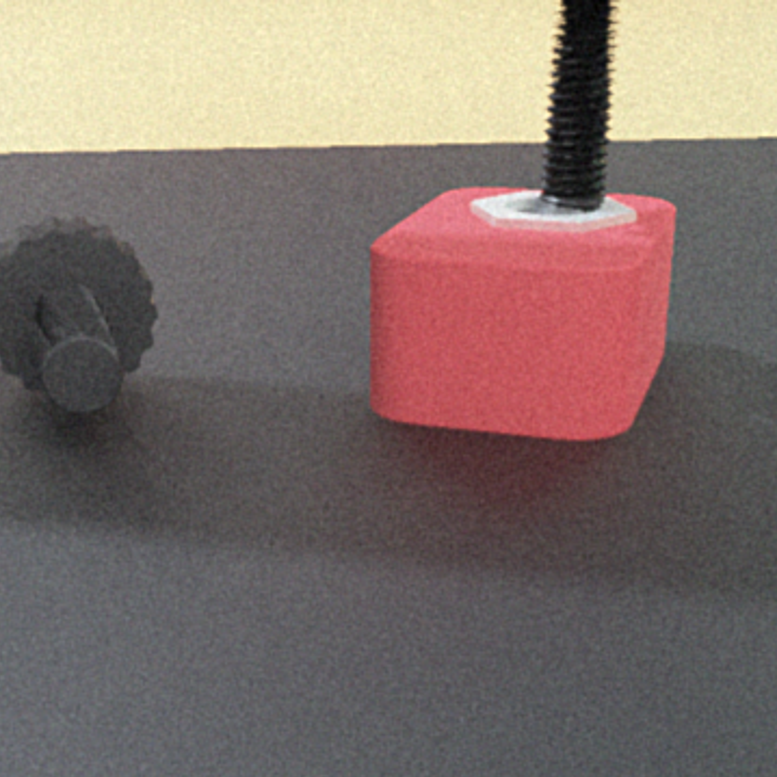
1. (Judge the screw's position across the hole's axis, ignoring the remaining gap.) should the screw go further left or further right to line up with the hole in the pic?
further left

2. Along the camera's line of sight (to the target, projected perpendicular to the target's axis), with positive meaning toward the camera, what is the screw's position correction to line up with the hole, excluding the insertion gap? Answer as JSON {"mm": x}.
{"mm": 3.2}

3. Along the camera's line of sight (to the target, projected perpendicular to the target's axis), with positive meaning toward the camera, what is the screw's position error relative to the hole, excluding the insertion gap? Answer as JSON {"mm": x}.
{"mm": -3.2}

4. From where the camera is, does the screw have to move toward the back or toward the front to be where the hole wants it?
front
